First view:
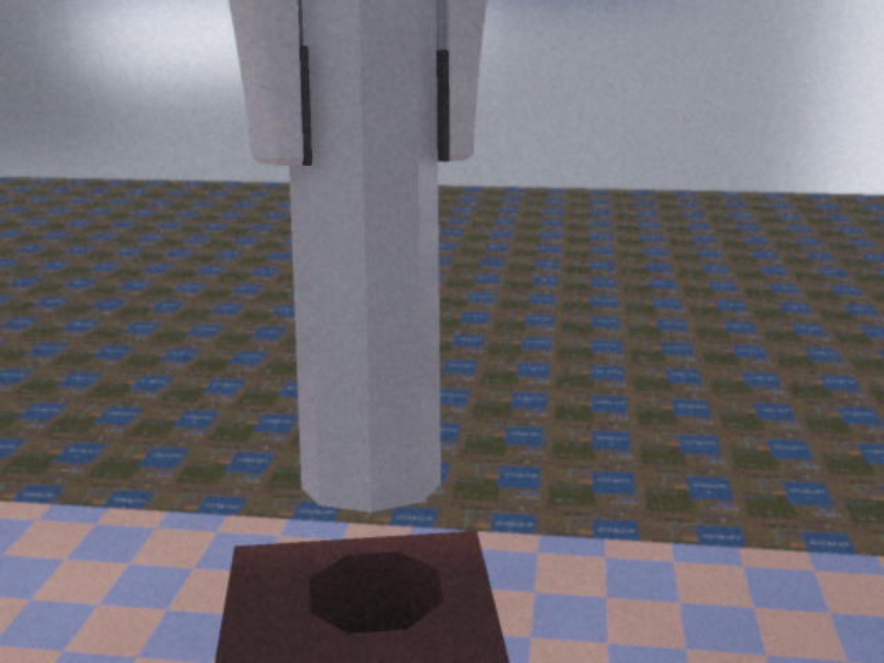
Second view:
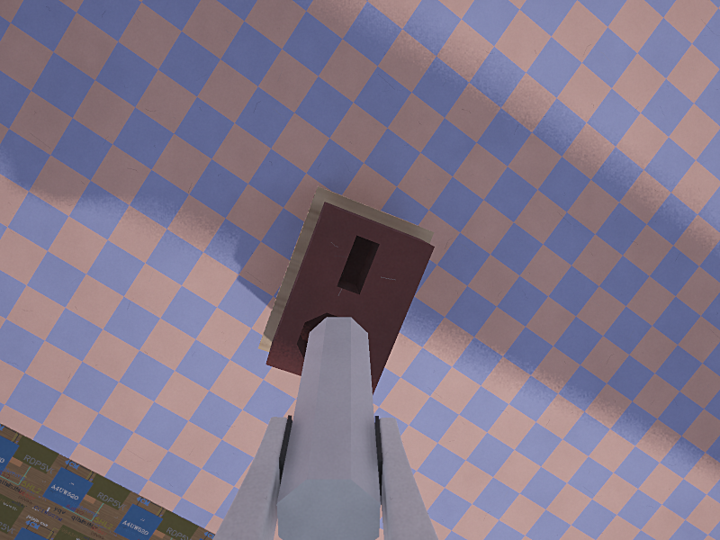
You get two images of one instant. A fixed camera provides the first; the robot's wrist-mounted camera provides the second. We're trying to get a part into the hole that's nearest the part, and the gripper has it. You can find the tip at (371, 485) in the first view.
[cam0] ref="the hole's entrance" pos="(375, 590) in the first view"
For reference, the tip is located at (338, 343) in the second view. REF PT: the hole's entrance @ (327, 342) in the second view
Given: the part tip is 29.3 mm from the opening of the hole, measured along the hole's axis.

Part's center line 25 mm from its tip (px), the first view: (368, 349)
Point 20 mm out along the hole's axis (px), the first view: (371, 501)
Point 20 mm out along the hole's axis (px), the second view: (328, 358)
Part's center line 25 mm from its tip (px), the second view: (336, 376)
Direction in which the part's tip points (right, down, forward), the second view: [-0.02, -0.32, 0.95]
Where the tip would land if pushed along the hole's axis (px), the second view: (335, 322)
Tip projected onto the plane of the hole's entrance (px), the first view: (376, 621)
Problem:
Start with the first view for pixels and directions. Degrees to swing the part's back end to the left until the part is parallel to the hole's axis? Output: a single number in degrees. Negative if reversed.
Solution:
1
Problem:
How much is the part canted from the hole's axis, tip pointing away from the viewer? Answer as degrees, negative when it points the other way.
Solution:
-9
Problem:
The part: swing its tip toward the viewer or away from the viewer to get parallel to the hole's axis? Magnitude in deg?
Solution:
9° away
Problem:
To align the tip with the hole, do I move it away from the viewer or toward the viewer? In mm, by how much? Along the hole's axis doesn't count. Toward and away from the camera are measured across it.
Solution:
10.2 mm away
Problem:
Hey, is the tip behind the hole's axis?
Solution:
No
